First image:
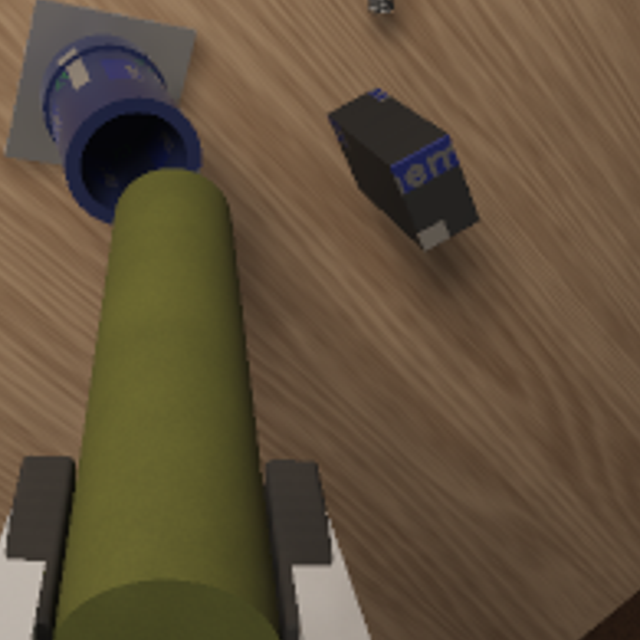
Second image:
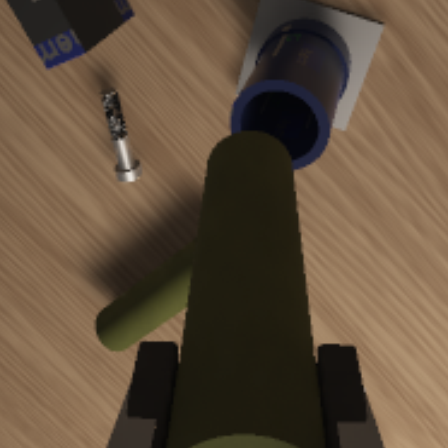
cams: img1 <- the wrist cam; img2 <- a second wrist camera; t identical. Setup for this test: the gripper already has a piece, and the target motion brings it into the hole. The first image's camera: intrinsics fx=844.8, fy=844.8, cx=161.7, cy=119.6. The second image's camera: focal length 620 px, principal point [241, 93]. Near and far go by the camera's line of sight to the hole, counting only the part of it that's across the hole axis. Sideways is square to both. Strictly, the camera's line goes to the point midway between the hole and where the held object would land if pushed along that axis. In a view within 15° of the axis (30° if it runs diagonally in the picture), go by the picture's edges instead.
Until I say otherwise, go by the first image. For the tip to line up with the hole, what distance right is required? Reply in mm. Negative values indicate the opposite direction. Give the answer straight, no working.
-2.5
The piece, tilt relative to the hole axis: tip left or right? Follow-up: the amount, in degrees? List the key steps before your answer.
Tip at [172, 221]
50 mm back along its center line: [171, 341]
If it were straight, that would be at [226, 327]
The difference has a component of 55.6 px left
At about 4.86 px/mm, that's 55.6 / 4.86 = 11.4 mm
Its tail end leans asin(11.4 / 50) = 13° that way, so its tip points right
Answer: 13 deg right
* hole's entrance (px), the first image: [134, 163]
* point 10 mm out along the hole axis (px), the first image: [140, 176]
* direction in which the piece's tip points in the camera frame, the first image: [0.02, -0.38, 0.92]
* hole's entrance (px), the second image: [278, 126]
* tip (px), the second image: [249, 169]
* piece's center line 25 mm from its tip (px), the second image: [249, 208]
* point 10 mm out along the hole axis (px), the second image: [274, 138]
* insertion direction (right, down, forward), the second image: [0.24, -0.42, 0.87]
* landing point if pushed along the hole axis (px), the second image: [270, 122]
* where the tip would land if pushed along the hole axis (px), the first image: [146, 168]
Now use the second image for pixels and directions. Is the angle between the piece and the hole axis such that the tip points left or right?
left
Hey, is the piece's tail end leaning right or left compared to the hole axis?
right
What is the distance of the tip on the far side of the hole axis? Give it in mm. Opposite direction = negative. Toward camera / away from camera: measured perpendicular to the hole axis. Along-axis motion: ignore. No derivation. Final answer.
-0.5
